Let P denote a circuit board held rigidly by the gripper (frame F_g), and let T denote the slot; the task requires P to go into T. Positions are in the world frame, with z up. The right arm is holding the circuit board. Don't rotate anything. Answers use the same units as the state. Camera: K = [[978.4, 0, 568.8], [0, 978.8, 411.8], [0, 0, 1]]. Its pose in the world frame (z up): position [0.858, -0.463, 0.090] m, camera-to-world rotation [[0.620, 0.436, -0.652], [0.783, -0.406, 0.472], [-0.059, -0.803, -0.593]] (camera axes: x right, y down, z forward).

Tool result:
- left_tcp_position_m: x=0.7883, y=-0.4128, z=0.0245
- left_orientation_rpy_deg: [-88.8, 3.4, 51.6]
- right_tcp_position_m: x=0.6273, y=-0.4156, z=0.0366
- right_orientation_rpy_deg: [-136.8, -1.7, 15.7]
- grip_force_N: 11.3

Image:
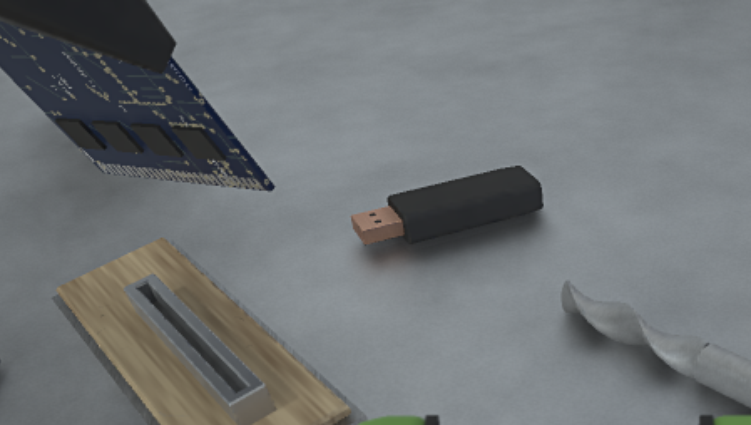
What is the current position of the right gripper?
x=0.6273, y=-0.4156, z=0.0366
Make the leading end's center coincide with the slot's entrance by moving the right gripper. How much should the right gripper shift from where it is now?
x=0.0267, y=-0.0164, z=-0.0232
